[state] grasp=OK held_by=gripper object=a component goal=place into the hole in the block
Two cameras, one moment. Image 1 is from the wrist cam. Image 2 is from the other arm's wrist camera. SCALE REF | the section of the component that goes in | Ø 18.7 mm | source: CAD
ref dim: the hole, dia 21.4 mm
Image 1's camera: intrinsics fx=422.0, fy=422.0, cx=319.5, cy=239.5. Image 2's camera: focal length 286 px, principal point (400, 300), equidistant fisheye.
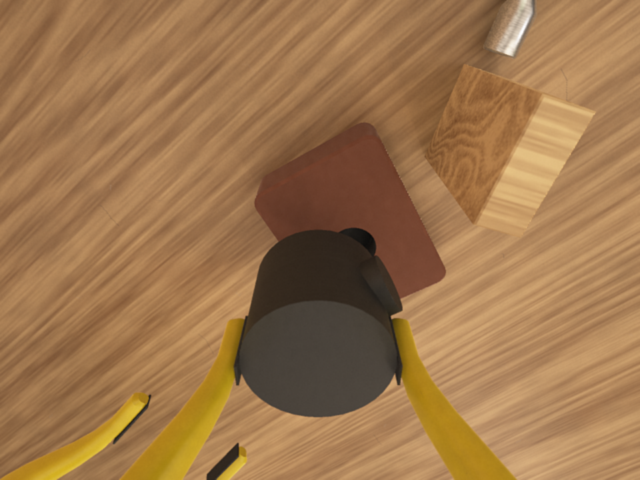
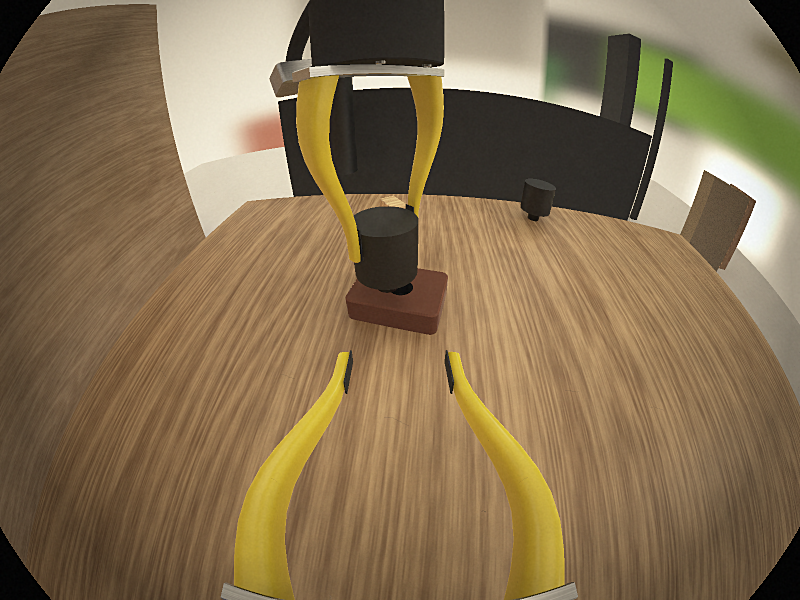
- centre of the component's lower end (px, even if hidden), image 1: (318, 262)
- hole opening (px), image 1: (352, 248)
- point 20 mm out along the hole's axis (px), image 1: (356, 272)
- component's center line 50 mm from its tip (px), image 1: (318, 343)
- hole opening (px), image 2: (400, 287)
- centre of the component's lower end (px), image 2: (387, 285)
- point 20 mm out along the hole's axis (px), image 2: (400, 268)
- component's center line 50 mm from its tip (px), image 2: (384, 231)
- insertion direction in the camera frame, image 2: [0.02, 0.74, 0.67]
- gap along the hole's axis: 11 mm
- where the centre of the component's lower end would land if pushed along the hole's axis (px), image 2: (387, 296)
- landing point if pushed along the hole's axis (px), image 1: (318, 249)
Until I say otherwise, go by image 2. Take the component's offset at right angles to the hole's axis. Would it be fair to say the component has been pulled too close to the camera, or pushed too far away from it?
pulled
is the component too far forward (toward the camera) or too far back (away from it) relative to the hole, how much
too far forward, 11 mm
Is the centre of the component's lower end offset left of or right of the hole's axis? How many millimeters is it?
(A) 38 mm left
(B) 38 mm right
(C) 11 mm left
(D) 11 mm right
C
